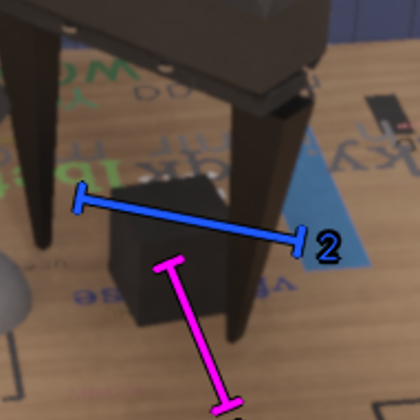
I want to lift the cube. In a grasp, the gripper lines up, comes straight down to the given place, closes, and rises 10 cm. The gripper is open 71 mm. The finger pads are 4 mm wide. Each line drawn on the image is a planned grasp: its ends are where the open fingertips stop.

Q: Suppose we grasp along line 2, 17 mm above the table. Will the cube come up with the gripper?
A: No.
